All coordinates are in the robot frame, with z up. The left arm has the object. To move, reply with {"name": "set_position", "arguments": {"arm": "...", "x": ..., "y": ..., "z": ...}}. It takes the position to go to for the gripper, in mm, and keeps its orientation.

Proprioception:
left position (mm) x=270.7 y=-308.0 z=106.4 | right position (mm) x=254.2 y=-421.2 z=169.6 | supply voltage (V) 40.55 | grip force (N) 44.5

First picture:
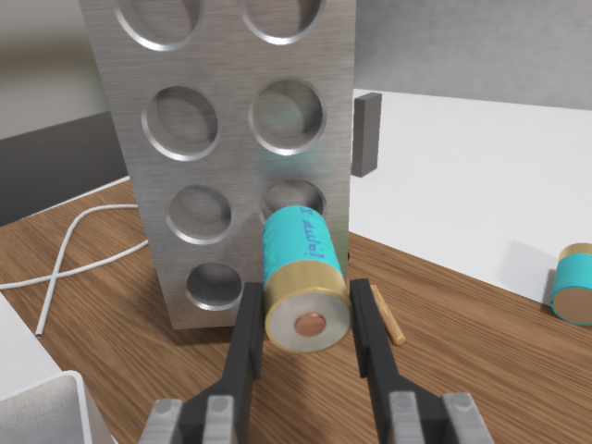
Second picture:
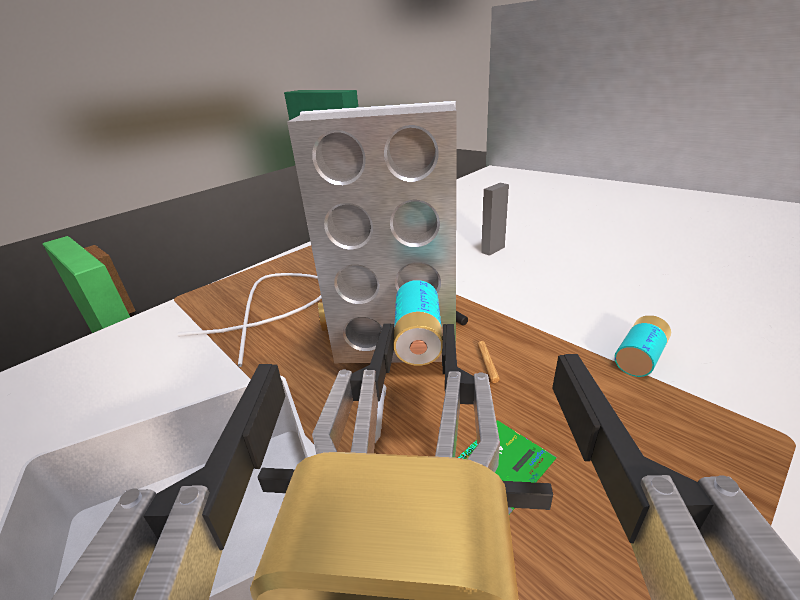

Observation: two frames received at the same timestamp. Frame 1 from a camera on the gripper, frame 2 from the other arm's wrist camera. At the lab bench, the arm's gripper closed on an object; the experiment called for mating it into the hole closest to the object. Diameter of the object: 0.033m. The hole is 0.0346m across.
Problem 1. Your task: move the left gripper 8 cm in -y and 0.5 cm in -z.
{"name": "set_position", "arguments": {"arm": "left", "x": 270.7, "y": -388.0, "z": 101.4}}
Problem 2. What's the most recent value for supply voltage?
40.55 V
